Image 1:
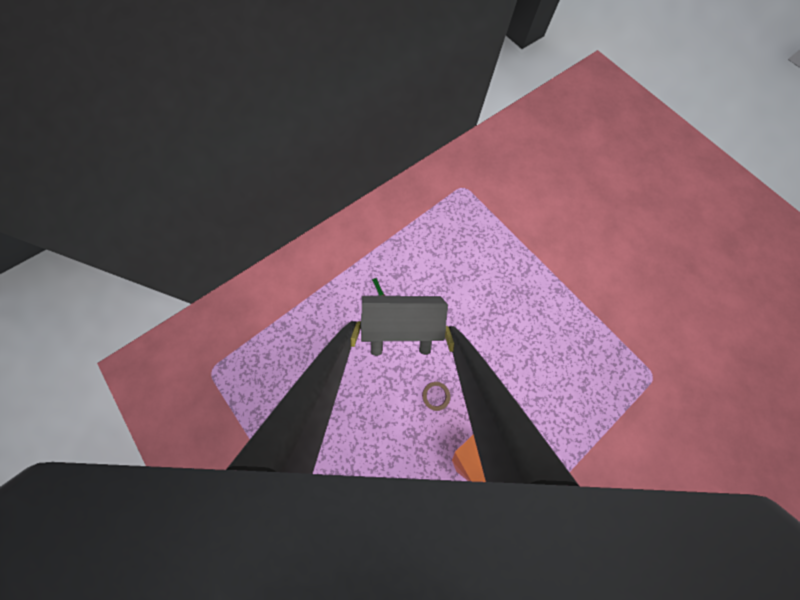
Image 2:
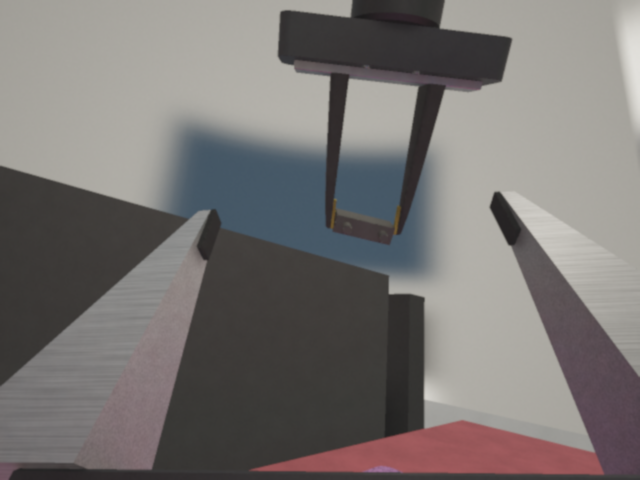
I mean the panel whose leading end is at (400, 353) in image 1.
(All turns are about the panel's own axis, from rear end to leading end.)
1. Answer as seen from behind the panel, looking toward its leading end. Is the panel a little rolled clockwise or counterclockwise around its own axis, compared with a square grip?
counterclockwise
